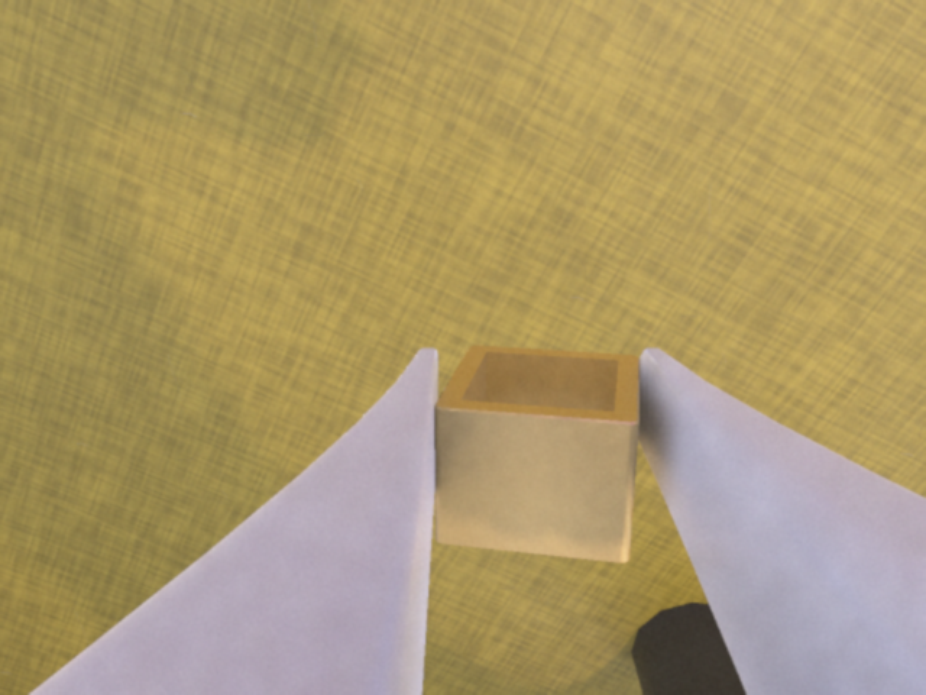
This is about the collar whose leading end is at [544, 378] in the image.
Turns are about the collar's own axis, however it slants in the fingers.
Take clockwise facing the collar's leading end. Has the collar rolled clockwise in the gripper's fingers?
yes
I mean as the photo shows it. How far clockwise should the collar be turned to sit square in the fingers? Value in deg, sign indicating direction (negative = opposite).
-11
